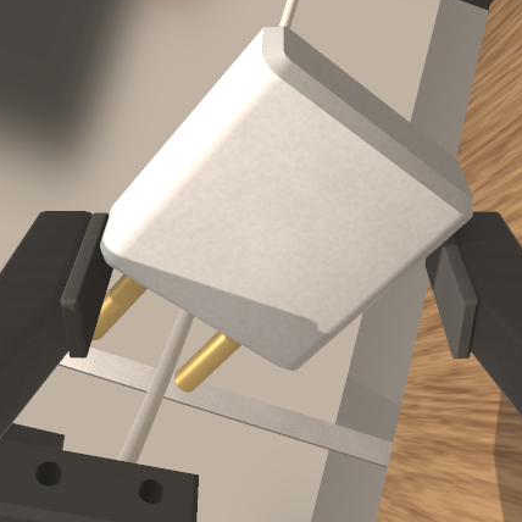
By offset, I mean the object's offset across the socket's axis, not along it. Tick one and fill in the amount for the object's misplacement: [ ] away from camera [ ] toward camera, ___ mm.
Away from camera, 3.6 mm

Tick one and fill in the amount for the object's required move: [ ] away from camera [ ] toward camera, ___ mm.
Toward camera, 3.6 mm

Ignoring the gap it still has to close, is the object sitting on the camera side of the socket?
No

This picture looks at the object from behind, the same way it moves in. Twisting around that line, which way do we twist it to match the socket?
Counterclockwise.

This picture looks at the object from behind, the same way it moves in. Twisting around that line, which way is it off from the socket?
Clockwise.

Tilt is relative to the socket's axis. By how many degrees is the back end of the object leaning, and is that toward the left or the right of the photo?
20.5°, toward the right.
